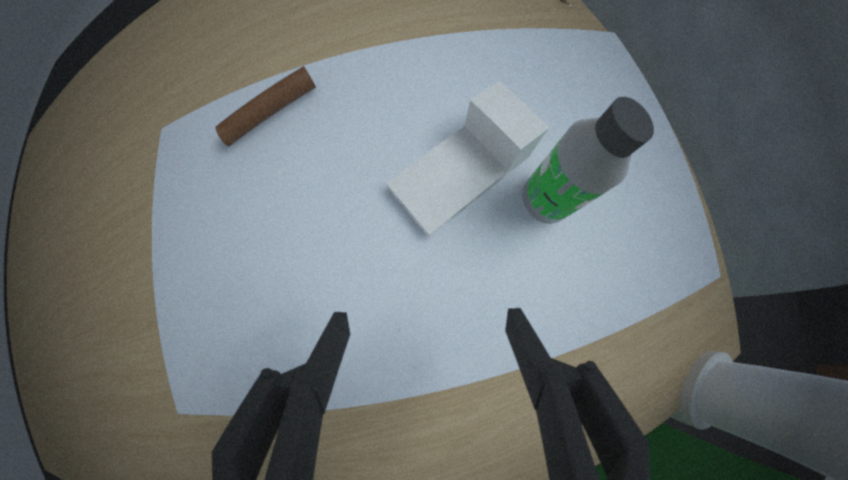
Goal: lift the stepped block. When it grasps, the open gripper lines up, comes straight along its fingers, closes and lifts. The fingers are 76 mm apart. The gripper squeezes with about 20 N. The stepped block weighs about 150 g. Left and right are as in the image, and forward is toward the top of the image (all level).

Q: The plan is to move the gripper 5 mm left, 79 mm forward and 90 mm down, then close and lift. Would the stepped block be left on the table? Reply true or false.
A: true

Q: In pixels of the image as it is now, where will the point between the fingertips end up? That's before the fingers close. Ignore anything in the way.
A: [421, 213]
